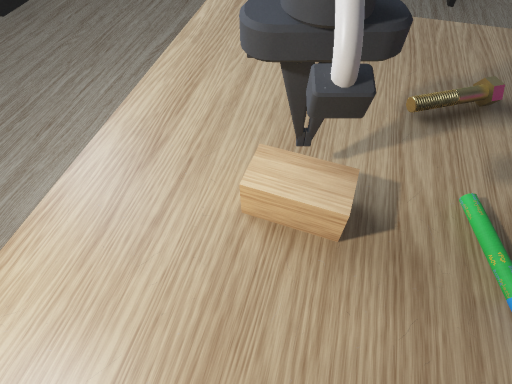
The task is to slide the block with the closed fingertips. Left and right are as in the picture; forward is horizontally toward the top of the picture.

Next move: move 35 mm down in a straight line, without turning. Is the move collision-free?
Yes.
